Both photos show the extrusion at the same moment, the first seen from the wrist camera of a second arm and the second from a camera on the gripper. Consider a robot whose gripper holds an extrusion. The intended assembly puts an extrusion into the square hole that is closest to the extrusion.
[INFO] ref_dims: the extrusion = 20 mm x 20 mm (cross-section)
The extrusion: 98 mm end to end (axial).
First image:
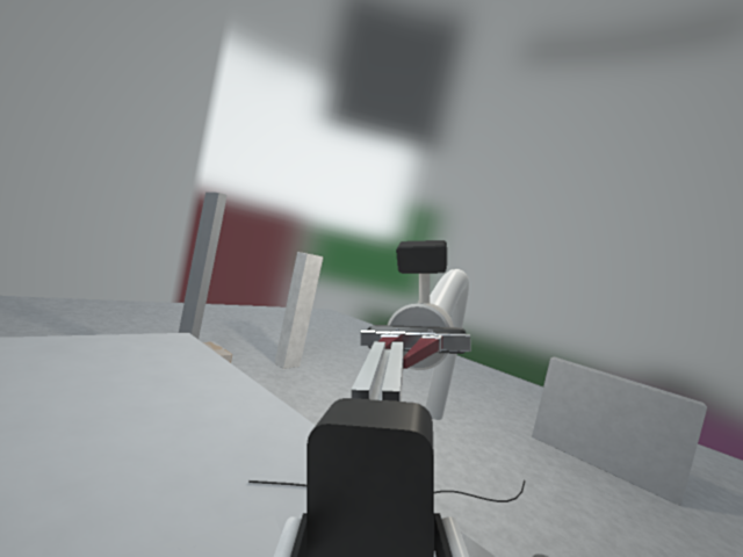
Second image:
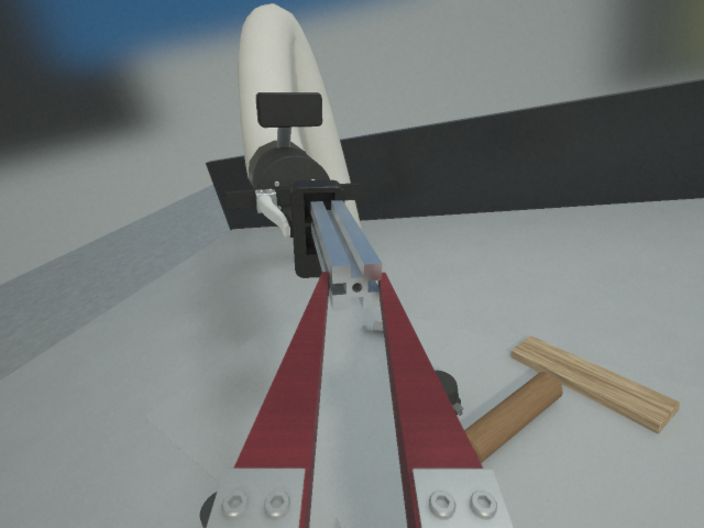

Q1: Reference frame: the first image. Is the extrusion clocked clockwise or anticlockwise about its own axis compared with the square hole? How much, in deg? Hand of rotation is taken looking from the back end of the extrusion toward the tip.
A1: 0 deg
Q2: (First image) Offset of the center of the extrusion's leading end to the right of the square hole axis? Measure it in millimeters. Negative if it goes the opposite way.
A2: -3.4
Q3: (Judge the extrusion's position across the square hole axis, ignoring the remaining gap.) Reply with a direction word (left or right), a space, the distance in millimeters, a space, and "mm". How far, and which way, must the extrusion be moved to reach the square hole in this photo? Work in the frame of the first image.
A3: right 3.4 mm
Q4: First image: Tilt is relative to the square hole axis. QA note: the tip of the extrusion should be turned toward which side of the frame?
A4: Left
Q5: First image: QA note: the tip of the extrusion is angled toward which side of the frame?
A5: Right
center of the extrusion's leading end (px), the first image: (375, 414)
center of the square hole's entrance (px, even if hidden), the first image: (376, 440)
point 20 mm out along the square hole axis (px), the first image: (384, 416)
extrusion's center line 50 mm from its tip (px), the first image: (384, 377)
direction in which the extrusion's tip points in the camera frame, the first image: [-0.11, 0.01, -0.99]
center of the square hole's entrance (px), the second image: (319, 207)
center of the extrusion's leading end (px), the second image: (327, 216)
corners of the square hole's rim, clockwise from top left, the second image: (303, 193), (335, 192), (335, 222), (305, 223)
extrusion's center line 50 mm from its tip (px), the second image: (339, 245)
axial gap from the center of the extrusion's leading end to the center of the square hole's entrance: 20.7 mm
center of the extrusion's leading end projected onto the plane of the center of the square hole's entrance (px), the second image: (325, 207)
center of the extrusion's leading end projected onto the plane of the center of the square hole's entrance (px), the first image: (365, 439)
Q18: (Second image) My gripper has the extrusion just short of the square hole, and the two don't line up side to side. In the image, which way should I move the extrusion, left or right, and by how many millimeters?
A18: Left, 3.6 mm
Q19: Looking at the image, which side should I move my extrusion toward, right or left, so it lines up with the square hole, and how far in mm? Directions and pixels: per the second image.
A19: Left, 3.6 mm
